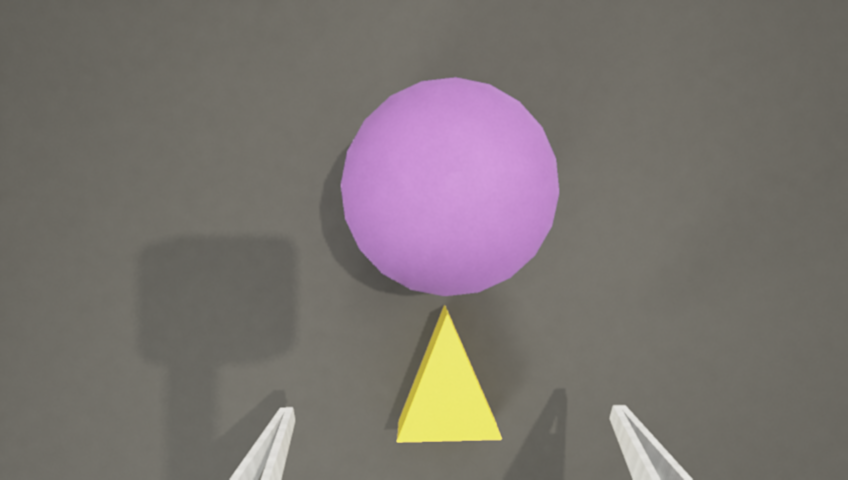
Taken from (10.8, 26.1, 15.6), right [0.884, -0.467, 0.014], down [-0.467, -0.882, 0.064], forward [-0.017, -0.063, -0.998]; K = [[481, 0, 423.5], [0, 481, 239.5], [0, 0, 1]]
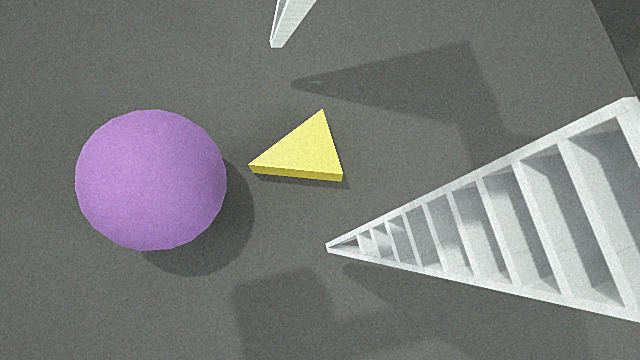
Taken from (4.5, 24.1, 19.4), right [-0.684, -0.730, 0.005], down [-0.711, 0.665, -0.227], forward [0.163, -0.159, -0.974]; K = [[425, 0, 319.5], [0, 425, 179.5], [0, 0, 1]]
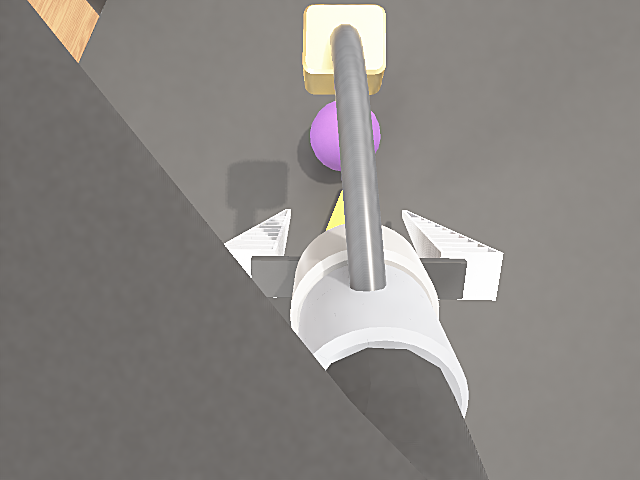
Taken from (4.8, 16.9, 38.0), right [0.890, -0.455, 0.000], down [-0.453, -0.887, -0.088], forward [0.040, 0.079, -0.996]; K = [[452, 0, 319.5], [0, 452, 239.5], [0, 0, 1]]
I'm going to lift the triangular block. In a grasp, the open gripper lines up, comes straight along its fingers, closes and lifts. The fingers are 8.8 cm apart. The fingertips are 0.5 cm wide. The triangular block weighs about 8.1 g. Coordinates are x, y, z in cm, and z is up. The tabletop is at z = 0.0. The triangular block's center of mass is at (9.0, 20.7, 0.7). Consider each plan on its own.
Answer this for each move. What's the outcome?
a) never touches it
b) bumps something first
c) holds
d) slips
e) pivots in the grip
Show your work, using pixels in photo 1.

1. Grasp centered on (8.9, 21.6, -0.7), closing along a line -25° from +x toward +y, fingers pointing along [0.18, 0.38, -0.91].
Open fingertips: (301, 361) and (557, 345)
Their height above the table: -0.7 cm
Way in: a finger hits the table at (298, 383).
Answer: b

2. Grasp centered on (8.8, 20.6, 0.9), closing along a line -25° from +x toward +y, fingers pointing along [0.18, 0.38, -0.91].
Open fingertips: (302, 406) and (583, 389)
Their height above the table: 0.9 cm
Way in: clear.
The fingers overlap it by 0.7 cm from their tips.
Width at the pads: 2.7 cm
Once gripped, the pads press on it about 25° from head-on.
Weight: about 8.1 g
Center of mass: (447, 389)
The pads can hold that.
Answer: c

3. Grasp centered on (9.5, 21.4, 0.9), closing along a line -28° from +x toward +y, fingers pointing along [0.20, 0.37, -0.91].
Open fingertips: (307, 365) and (589, 363)
Their height above the table: 0.9 cm
Way in: clear.
The fingers overlap it by 0.8 cm from their tips.
Width at the pads: 1.8 cm
Once gripped, the pads press on it about 25° from head-on.
Weight: about 8.1 g
Center of mass: (447, 389)
The pads can hold that.
Answer: c

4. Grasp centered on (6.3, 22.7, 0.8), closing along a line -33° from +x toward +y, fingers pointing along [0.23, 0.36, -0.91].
Open fingertips: (200, 361) and (481, 384)
Their height above the table: 0.8 cm
Way in: a finger hits the triangular block at (488, 409).
Answer: b
